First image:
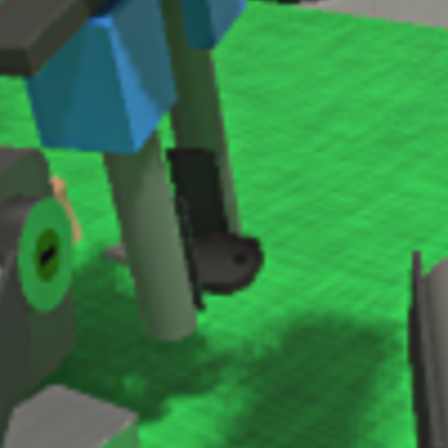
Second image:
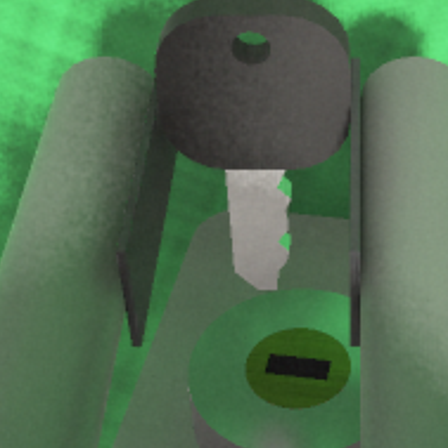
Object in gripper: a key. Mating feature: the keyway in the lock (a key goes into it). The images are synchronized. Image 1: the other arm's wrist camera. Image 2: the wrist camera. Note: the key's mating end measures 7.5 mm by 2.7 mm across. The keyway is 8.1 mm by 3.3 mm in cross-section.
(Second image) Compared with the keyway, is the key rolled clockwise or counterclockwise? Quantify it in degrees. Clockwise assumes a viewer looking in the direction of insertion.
9 degrees counterclockwise
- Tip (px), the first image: (107, 254)
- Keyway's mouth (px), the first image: (47, 254)
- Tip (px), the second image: (268, 281)
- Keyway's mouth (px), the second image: (298, 367)
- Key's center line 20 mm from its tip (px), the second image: (259, 152)
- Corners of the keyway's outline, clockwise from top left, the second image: (269, 353), (331, 361), (327, 380), (264, 373)
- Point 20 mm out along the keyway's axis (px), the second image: (292, 253)
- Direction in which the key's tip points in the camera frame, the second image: [0.00, 0.78, 0.63]
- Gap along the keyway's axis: 14.8 mm
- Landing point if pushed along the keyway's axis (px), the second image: (273, 363)
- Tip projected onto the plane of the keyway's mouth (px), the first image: (53, 249)
